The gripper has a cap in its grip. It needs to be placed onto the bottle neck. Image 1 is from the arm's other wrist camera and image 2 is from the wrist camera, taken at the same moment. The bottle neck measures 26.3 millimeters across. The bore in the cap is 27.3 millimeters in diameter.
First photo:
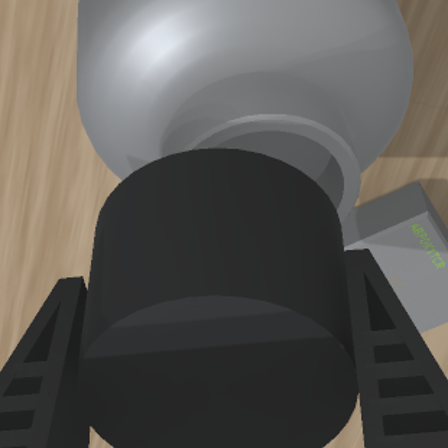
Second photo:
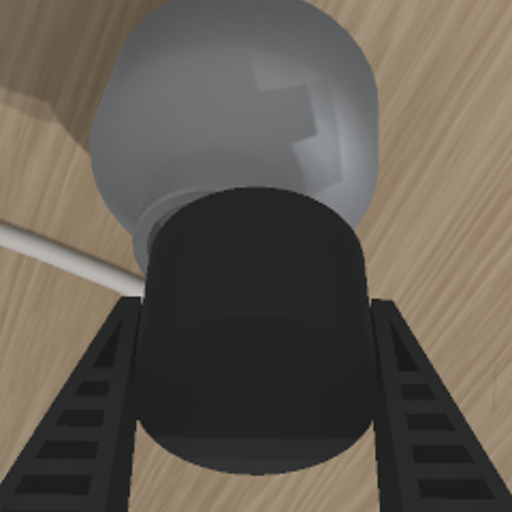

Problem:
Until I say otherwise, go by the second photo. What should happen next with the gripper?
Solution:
Tilt the cap's back end 5° left, pivoting on its leading end. Shift the cap 6.5 mm left and 3.2 mm farther from the camera. Then push it straight on.
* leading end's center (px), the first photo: [218, 240]
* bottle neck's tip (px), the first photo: [263, 193]
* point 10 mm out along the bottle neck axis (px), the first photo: [272, 247]
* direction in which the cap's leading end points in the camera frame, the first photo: [0.01, -0.58, 0.81]
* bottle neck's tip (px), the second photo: [215, 254]
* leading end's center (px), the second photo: [256, 268]
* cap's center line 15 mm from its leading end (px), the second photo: [255, 345]
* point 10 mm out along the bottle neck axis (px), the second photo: [207, 300]
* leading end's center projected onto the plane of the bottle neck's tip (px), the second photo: [259, 246]
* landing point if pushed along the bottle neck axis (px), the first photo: [215, 214]
